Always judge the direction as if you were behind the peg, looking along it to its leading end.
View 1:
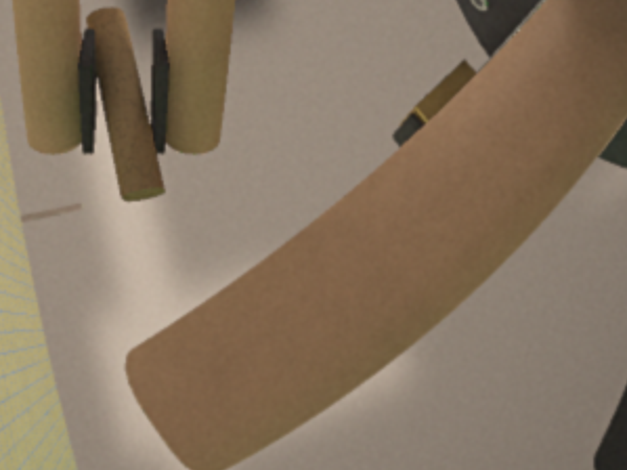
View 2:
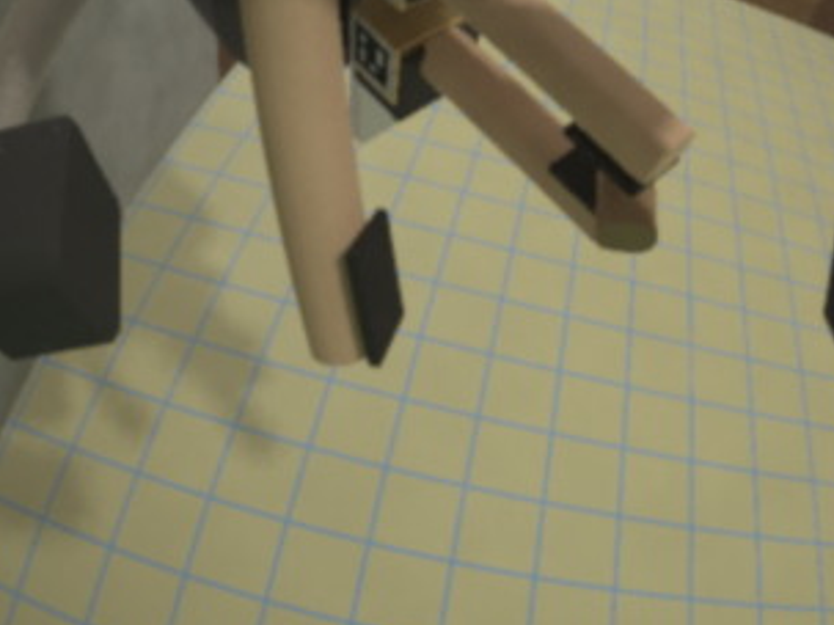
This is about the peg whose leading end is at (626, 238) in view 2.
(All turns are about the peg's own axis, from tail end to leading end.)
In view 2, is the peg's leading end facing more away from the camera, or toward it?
Toward

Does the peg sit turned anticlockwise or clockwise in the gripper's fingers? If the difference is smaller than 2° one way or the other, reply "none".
Clockwise
